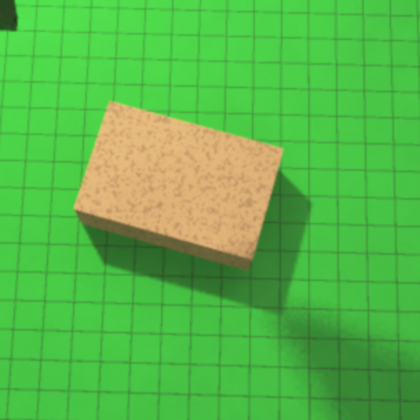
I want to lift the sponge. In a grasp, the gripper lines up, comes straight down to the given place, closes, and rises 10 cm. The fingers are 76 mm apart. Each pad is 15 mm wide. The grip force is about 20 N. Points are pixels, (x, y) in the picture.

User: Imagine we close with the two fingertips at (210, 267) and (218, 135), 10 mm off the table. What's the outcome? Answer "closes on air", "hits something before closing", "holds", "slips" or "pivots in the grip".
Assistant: holds
